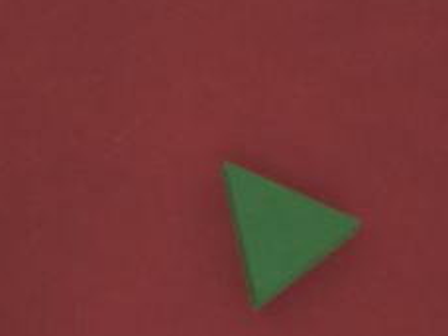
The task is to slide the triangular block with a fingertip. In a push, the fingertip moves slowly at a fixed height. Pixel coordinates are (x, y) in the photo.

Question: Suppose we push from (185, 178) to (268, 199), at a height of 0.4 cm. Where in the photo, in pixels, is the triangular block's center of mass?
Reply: (278, 229)

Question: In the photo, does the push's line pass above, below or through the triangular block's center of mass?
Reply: Above it

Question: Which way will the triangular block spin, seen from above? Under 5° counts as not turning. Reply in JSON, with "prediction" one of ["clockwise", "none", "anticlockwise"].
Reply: {"prediction": "clockwise"}
